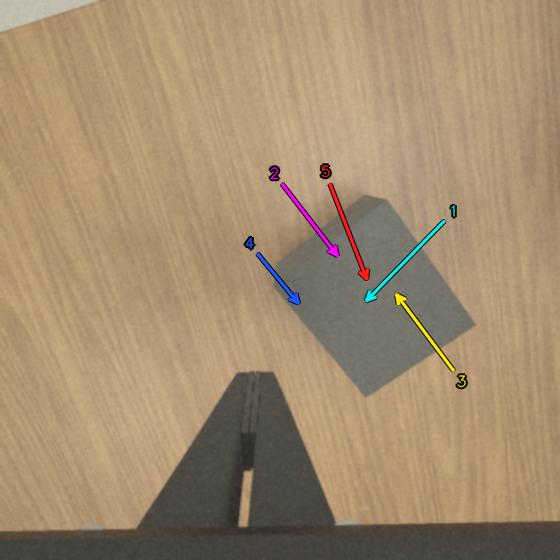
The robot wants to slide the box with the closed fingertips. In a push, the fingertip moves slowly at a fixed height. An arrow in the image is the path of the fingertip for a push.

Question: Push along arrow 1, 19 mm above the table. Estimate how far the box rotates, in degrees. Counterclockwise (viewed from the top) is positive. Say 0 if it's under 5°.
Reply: -18

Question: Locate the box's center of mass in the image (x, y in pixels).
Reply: (365, 291)
